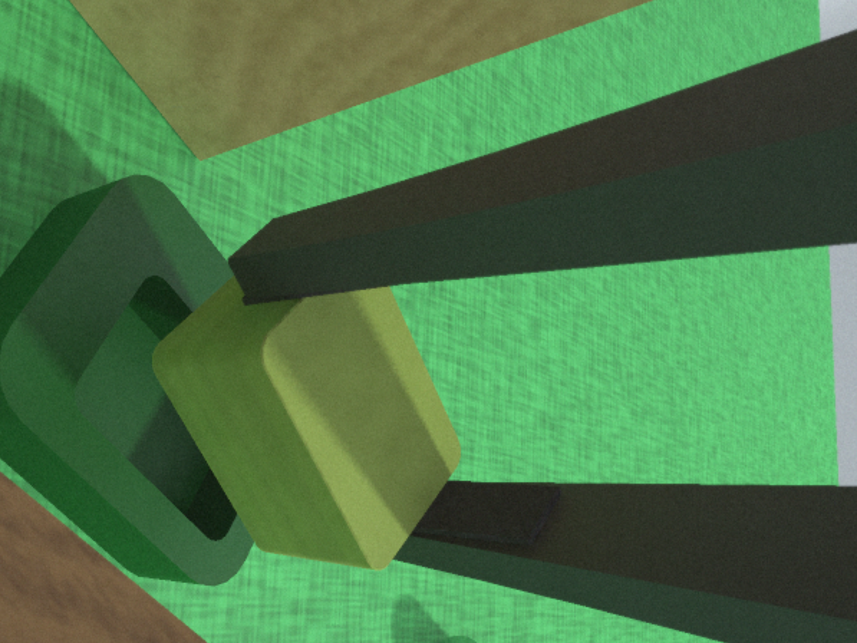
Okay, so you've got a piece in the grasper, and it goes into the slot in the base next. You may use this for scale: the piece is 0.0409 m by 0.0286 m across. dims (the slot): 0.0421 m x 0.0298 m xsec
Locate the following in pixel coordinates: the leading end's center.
(259, 408)
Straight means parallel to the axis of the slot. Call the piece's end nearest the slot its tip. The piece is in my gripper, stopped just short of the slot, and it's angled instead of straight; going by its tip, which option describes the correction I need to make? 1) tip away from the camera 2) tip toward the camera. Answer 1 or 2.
2
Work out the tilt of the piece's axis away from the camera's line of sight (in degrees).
44°
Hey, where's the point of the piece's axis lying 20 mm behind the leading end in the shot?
(355, 407)
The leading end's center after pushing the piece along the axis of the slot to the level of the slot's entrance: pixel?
(192, 413)
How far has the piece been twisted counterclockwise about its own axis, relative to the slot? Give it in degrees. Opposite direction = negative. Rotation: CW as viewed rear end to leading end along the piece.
-13
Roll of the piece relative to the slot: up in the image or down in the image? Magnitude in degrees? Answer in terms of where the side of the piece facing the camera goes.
Up, 13°
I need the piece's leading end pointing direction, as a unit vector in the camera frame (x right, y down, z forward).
[-0.65, 0.02, 0.76]
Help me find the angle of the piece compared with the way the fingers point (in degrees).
0°
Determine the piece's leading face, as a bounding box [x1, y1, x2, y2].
[143, 255, 353, 561]
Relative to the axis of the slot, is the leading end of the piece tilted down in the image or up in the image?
Up
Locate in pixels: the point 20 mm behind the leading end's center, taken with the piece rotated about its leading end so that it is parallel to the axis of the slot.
(360, 401)
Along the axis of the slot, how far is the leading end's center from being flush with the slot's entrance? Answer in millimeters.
16 mm
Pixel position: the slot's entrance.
(187, 410)
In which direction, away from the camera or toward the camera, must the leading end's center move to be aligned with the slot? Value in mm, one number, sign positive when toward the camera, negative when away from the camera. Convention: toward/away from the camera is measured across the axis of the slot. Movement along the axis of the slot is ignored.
1
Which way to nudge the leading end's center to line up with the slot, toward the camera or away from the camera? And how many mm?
Toward, 1 mm
